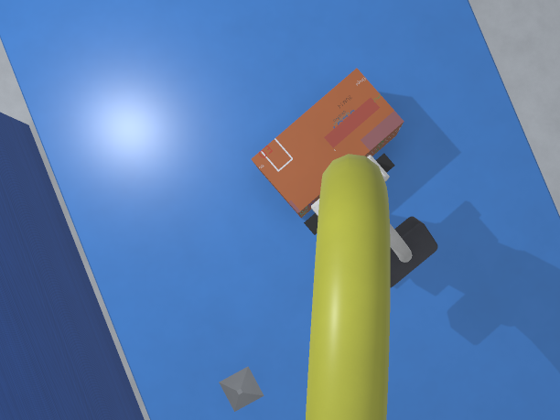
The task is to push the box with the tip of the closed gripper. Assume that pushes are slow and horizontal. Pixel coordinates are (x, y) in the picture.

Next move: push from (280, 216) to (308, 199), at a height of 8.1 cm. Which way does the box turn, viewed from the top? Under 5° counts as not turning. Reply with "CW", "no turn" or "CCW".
CCW

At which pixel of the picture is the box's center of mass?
(327, 146)

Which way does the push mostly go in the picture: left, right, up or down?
right
